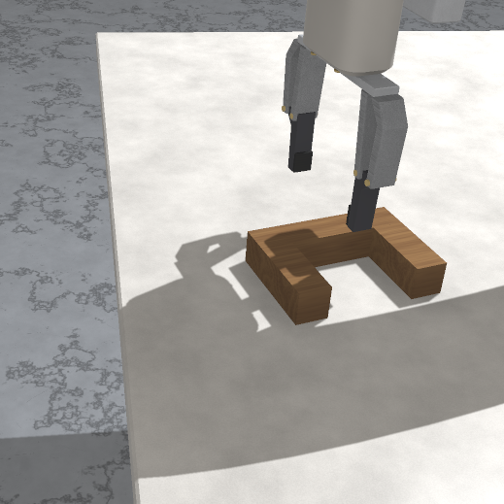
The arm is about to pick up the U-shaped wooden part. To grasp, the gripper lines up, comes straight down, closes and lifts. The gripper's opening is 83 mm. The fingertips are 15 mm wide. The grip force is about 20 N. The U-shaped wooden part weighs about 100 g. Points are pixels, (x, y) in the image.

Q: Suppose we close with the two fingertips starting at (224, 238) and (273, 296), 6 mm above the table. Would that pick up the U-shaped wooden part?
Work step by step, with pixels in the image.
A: Way in: a finger hits the U-shaped wooden part at (280, 271).
Answer: No
